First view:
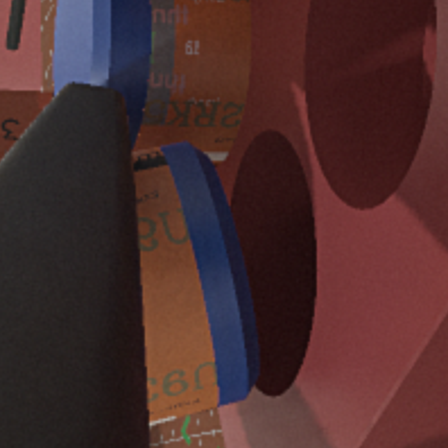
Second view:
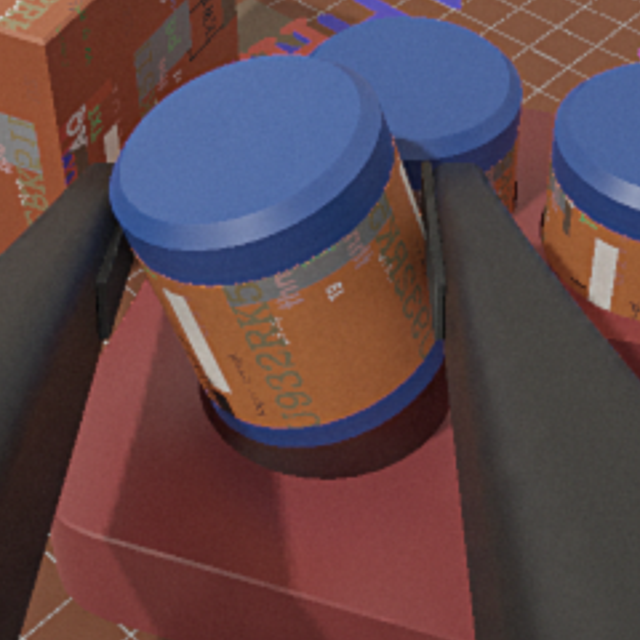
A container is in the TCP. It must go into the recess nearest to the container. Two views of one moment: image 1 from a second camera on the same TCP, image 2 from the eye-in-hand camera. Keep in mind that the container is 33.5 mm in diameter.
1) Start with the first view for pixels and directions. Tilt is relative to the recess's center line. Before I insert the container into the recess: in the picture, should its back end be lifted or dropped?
Lifted

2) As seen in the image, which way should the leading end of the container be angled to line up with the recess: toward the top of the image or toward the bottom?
bottom

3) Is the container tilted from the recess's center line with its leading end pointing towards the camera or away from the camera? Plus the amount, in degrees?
Towards, 11°

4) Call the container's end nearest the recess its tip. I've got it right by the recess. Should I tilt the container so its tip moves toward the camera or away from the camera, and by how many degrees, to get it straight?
Tip away from the camera, 11°

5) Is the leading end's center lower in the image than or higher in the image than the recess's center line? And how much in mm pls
0 mm

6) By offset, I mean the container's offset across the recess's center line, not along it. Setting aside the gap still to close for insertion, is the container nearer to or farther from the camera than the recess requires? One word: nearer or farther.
nearer

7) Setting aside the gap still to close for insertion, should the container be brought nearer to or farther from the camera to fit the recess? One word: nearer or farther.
farther
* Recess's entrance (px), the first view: (267, 261)
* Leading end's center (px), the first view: (228, 265)
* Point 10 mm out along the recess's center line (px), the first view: (193, 262)
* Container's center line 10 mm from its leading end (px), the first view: (151, 284)
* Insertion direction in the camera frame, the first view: [0.93, 0.04, 0.37]
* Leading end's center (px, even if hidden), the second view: (331, 350)
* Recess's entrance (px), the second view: (327, 370)
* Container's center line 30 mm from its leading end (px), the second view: (259, 182)
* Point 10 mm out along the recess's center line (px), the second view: (326, 318)
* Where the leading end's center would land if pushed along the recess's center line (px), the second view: (332, 380)
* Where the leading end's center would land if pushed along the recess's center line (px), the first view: (271, 264)

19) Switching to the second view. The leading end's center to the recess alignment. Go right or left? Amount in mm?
Left, 1 mm
